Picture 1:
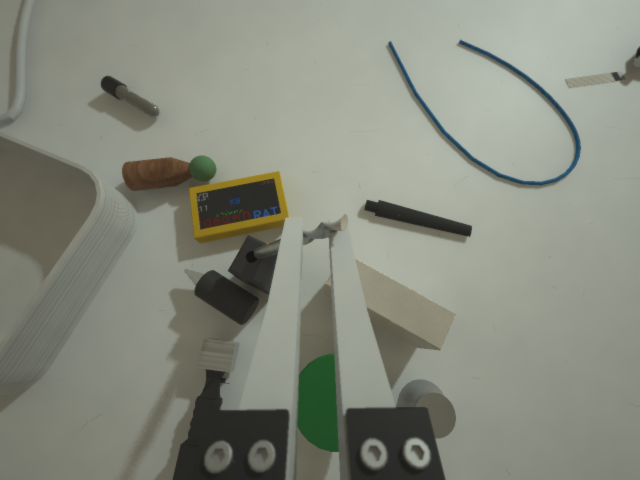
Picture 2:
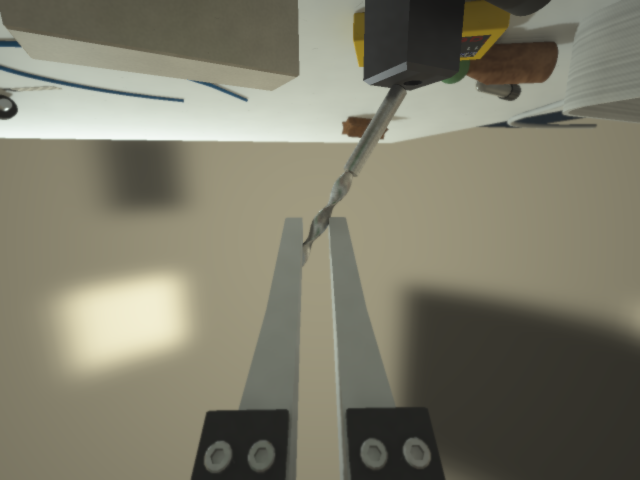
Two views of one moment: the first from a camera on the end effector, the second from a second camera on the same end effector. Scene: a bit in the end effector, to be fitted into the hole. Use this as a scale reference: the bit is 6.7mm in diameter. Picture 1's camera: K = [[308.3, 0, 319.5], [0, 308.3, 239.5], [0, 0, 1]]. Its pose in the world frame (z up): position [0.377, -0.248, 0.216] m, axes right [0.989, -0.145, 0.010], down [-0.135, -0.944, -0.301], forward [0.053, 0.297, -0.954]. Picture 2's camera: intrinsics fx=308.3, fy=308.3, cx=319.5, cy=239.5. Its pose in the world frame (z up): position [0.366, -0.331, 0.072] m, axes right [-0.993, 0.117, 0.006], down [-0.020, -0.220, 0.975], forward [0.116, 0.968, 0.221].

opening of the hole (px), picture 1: (251, 256)
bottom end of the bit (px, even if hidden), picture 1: (258, 253)
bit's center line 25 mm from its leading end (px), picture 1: (276, 247)
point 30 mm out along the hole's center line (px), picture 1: (239, 241)
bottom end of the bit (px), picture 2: (400, 88)
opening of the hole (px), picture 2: (412, 83)
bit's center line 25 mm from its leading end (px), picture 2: (366, 144)
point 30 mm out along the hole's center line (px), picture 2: (408, 163)
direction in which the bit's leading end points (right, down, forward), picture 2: [0.51, -0.86, -0.09]
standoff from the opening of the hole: 1.5 mm
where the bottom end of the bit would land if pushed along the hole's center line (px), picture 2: (400, 84)
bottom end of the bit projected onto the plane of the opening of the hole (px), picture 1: (259, 254)
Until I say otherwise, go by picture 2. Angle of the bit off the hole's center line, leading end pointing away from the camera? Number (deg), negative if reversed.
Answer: +15
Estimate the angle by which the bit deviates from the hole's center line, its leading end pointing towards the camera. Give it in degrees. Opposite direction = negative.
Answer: -15
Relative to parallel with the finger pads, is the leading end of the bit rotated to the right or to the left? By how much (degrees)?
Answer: 31° right
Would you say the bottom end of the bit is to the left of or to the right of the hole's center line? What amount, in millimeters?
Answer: 4.7 mm left
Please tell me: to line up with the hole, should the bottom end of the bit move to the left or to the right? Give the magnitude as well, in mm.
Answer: 4.7 mm right
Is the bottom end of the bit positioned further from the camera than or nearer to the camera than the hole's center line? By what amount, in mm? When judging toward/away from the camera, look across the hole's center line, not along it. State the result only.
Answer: 0.3 mm further
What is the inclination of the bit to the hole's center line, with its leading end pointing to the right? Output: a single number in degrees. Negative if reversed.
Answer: +28
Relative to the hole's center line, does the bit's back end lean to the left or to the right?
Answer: left
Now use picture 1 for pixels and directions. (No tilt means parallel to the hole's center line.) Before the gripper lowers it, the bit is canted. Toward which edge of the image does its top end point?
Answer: Right
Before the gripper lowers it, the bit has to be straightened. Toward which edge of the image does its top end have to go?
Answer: Left
